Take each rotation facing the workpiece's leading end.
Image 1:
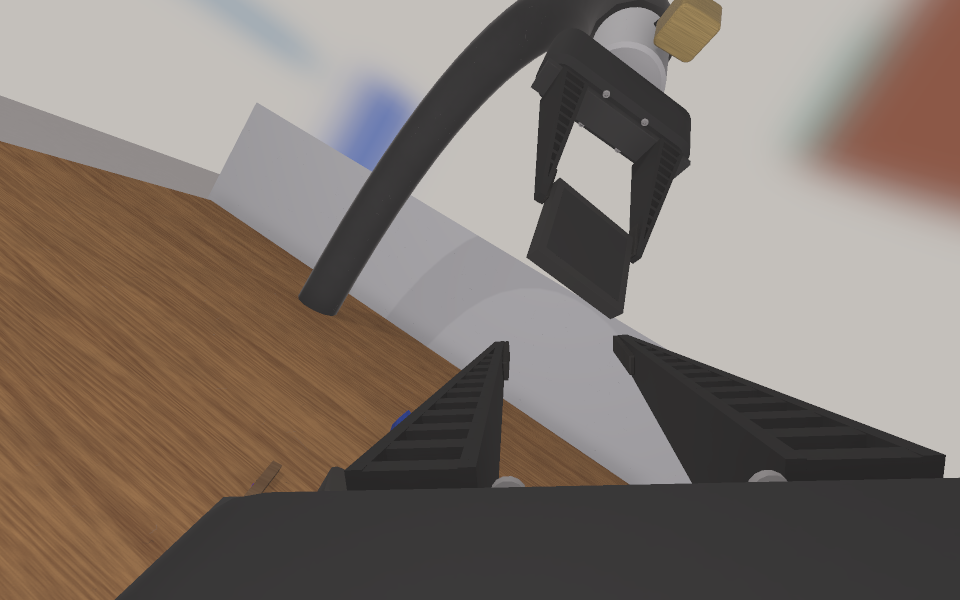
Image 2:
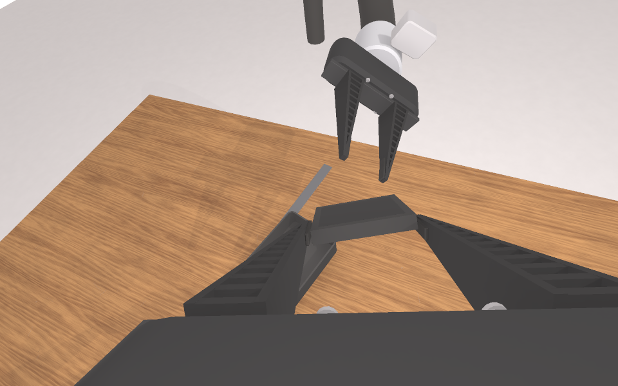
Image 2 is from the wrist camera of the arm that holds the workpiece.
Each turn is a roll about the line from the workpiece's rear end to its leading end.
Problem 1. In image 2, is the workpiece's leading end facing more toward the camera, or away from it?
away

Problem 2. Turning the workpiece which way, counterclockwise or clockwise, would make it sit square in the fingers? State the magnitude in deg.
counterclockwise, 6°

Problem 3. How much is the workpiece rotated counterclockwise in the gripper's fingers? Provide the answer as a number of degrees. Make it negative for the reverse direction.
-6
